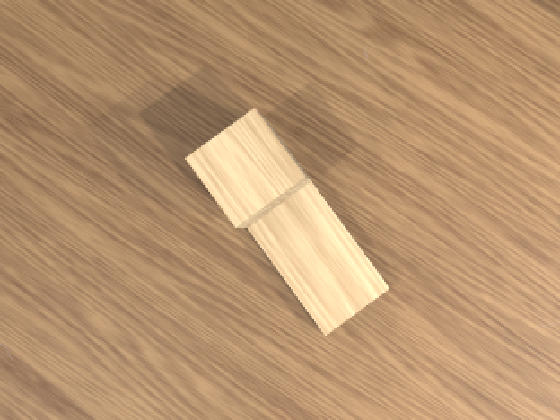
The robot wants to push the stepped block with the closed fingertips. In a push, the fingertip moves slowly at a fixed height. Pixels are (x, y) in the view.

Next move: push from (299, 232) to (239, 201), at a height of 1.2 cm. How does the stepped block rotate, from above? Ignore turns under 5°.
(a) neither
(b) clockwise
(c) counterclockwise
b
